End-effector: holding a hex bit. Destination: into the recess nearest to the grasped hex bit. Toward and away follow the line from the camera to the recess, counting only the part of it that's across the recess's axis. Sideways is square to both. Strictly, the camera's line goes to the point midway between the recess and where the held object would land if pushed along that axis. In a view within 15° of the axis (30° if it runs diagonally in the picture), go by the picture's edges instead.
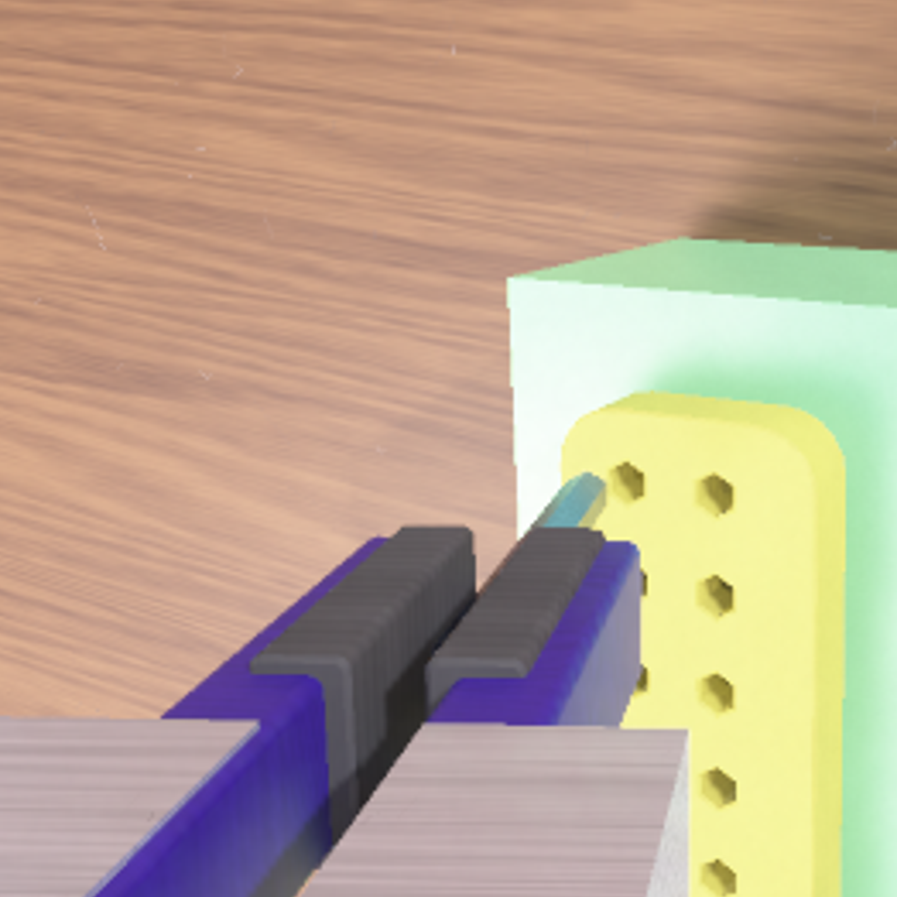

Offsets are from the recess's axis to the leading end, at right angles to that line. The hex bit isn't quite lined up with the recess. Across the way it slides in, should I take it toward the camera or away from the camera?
away
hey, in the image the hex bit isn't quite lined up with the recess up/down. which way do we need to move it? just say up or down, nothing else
down
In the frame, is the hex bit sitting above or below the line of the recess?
Above
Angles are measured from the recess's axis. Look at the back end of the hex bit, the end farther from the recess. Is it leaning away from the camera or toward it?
Toward it
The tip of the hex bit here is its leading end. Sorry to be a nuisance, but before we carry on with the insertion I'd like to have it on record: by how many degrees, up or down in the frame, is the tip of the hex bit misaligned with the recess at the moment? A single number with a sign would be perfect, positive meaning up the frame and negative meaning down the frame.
+9°
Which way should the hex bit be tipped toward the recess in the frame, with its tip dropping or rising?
dropping
